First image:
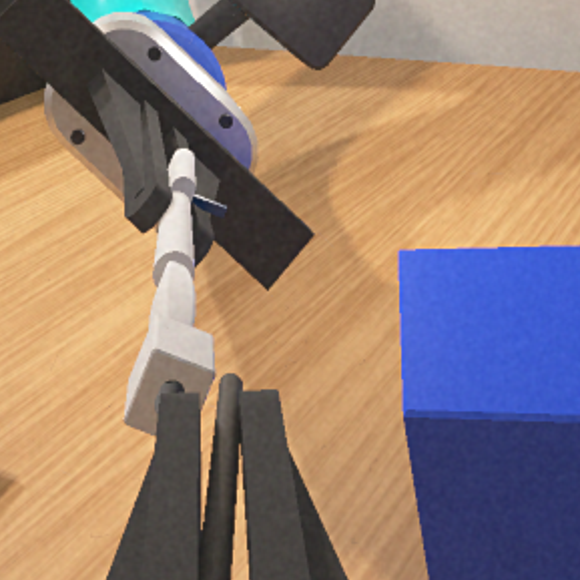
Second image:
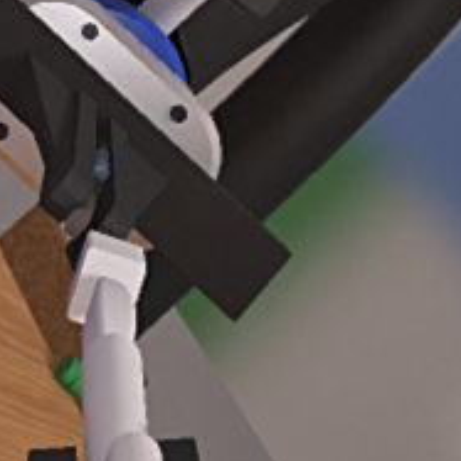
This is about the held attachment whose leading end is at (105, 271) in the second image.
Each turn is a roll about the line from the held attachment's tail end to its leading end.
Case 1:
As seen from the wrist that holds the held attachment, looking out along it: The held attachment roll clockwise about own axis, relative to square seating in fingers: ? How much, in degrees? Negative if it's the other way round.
21
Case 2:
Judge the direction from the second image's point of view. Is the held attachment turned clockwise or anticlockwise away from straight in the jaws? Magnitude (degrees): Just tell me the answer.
21° clockwise
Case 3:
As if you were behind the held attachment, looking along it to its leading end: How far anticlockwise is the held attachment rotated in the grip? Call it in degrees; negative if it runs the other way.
-21
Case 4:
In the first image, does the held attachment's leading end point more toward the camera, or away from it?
Toward
